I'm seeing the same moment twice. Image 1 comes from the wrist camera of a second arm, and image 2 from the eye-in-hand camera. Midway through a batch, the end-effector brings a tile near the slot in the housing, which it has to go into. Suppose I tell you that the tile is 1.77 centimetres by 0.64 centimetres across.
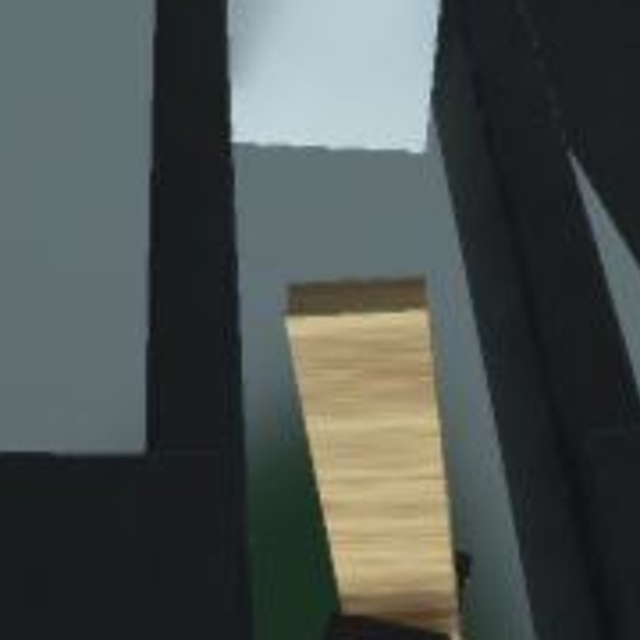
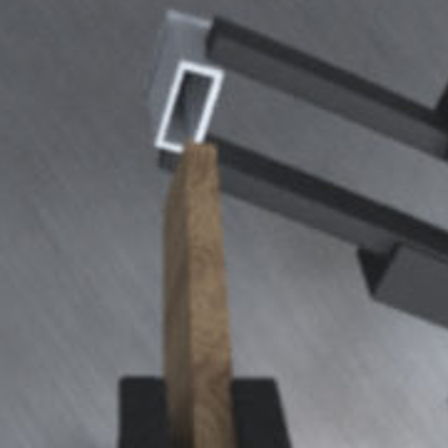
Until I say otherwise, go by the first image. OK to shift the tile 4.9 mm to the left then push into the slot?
No. Tilt the tile's tail end 9° to the left, pivoting on its tip. Then make that move, and slide it straight in.

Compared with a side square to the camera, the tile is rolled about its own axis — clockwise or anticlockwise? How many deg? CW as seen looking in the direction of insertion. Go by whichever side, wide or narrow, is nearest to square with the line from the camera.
Anticlockwise, 8°

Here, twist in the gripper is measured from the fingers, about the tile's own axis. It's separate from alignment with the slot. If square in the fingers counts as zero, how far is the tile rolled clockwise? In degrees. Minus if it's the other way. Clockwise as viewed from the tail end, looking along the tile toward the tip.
12

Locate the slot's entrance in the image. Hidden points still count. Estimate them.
(326, 119)

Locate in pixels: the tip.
(356, 295)

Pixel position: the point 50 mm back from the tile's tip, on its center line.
(390, 525)

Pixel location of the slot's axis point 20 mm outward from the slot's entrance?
(319, 247)

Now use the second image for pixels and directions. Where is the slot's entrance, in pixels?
(188, 109)

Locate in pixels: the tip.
(188, 177)

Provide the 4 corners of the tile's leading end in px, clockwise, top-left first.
(185, 138), (215, 145), (192, 213), (163, 207)

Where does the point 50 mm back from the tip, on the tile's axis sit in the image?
(194, 337)

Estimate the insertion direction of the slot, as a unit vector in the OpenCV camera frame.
[-0.05, -0.51, 0.86]

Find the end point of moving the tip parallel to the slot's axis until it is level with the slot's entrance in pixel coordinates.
(181, 128)

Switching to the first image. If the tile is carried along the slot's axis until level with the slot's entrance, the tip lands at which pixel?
(370, 119)
